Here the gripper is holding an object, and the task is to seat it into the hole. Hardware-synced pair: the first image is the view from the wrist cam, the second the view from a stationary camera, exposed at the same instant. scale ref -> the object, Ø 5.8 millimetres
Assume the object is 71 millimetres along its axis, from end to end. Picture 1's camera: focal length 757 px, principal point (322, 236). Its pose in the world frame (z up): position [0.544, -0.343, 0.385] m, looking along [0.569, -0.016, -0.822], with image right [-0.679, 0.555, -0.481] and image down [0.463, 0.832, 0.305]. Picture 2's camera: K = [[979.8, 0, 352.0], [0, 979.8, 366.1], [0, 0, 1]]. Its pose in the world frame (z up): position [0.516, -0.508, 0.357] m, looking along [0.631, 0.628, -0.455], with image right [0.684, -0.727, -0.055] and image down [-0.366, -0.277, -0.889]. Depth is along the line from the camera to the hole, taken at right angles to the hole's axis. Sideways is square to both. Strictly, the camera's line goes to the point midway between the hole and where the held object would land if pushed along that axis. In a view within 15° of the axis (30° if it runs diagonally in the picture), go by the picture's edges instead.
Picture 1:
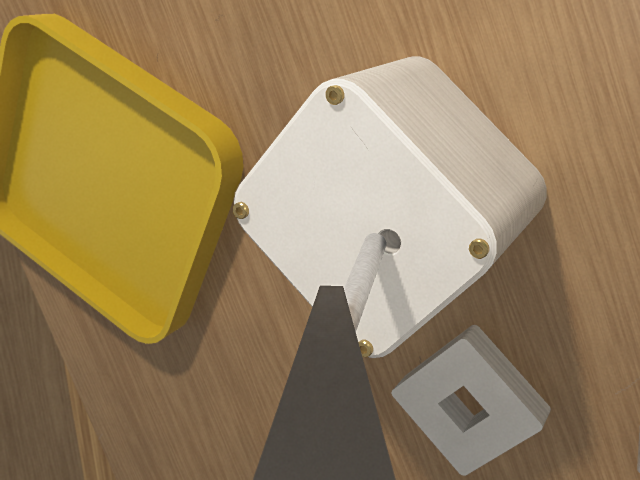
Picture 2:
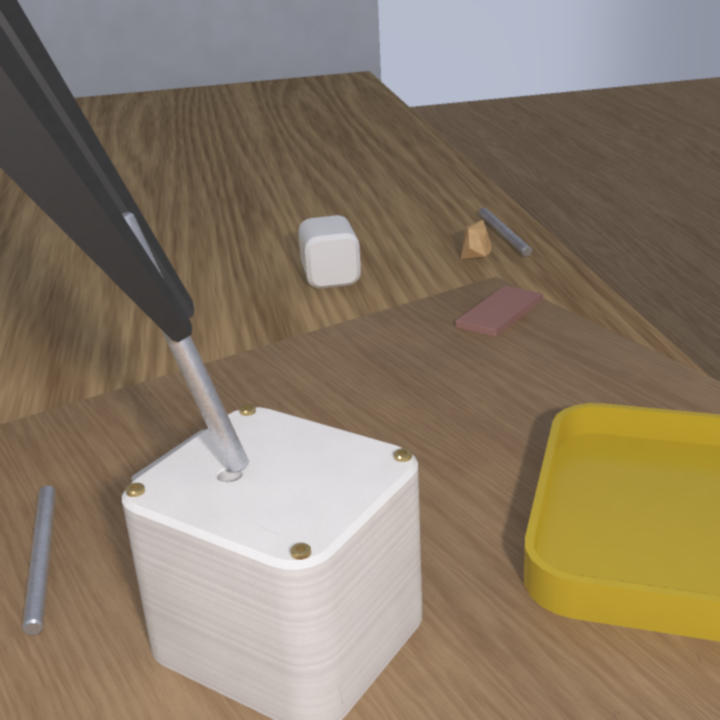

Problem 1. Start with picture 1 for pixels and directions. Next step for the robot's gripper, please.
Tilt the object's tail end 13° toward the top of the picture and 10° away from the viewer, pivoting on its tip. Move the object 2 mm toward the bottom of the picture and 2 mm toward the viewer. Then guide it straight in.
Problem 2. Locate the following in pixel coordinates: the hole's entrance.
(388, 242)
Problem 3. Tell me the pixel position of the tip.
(375, 242)
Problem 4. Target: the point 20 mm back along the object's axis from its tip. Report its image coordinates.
(362, 277)
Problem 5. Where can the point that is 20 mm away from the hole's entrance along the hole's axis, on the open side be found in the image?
(353, 269)
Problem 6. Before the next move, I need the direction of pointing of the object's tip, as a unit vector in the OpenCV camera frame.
[0.22, -0.39, 0.90]
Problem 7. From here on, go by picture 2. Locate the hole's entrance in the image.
(229, 474)
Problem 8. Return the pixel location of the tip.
(239, 467)
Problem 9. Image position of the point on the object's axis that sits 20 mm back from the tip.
(208, 402)
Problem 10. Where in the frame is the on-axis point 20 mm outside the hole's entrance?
(220, 406)
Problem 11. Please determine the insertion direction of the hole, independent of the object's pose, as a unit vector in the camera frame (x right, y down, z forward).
[0.06, 0.89, 0.46]
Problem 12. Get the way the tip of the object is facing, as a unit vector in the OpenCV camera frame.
[0.33, 0.85, 0.42]
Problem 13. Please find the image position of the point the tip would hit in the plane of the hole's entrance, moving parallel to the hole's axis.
(240, 473)
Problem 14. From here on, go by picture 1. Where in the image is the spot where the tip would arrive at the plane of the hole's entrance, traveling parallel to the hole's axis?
(378, 240)
